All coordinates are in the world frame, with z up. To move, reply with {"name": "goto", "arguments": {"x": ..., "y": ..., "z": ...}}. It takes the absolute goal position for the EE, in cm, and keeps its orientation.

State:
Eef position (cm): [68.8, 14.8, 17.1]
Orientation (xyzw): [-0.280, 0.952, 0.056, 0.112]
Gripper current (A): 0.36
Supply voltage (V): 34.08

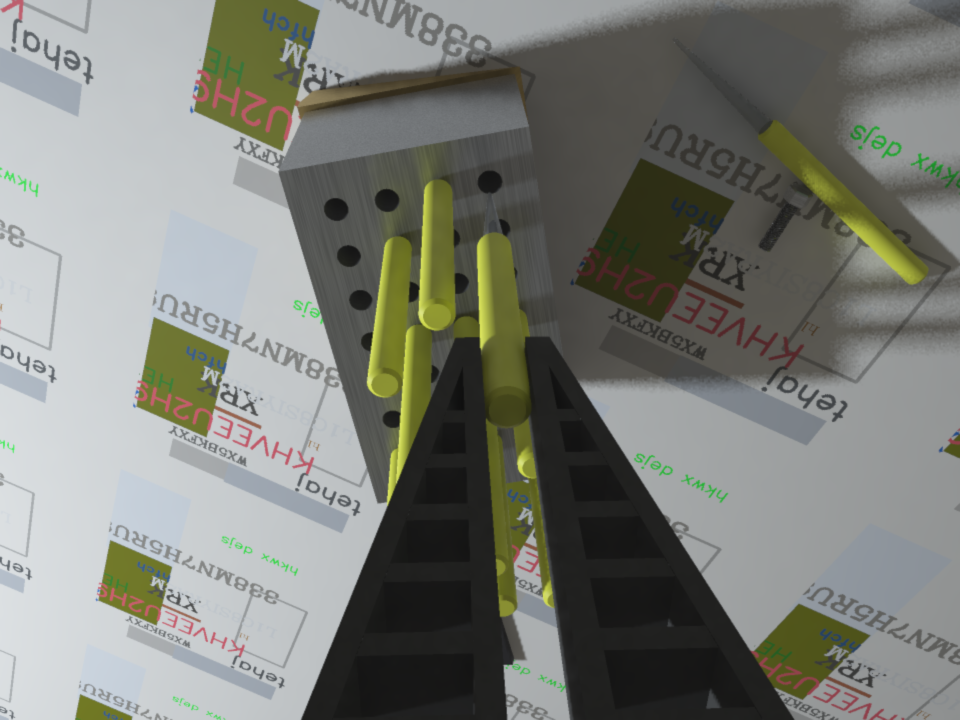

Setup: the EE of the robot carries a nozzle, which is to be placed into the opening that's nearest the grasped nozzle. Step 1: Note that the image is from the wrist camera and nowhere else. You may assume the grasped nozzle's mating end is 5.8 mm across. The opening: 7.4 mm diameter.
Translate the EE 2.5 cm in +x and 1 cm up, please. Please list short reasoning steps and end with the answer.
Now at [68.8, 14.8, 17.1]
Move by [2.5, 0.0, 1.0]
x: 68.8 + 2.5 = 71.3
y: 14.8 + 0.0 = 14.8
z: 17.1 + 1.0 = 18.1
Answer: {"name": "goto", "arguments": {"x": 71.3, "y": 14.8, "z": 18.1}}
